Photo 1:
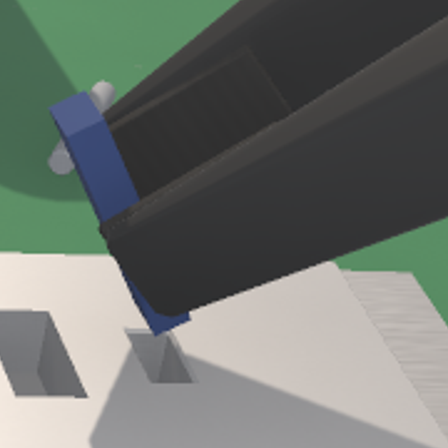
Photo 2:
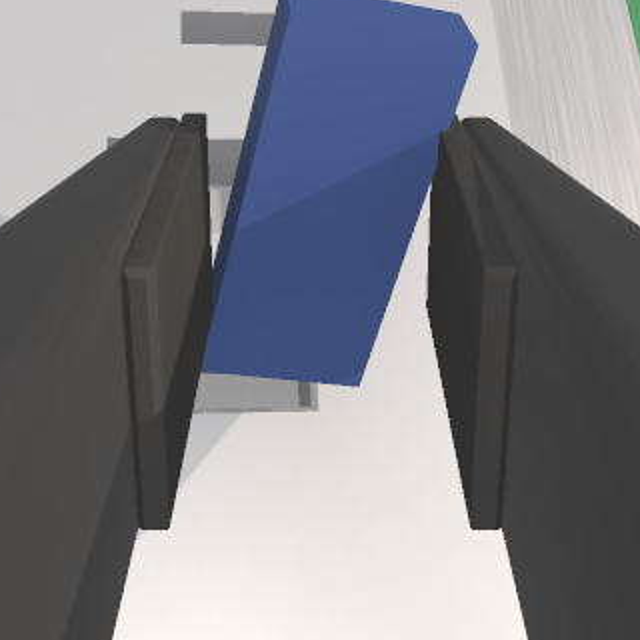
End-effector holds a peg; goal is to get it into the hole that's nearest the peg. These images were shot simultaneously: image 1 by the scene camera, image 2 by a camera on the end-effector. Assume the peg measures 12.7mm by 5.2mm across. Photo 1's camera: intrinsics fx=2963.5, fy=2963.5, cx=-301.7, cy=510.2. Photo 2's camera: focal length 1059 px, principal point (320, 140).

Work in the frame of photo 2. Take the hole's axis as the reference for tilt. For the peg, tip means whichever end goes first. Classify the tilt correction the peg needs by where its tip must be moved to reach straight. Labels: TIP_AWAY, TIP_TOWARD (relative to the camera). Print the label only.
TIP_AWAY

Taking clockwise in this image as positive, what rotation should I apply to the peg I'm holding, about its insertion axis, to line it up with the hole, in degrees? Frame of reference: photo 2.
-2°

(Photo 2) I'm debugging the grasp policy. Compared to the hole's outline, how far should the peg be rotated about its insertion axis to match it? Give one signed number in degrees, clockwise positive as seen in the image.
-2°

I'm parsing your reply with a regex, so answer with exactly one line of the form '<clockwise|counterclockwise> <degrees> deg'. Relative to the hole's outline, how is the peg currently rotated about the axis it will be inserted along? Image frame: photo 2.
clockwise 2 deg

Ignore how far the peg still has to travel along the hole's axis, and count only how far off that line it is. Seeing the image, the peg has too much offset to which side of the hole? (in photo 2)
The right

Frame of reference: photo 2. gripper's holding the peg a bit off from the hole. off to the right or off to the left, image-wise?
to the right

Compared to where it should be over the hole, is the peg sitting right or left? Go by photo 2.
right

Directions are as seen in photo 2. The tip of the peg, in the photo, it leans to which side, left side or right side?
left
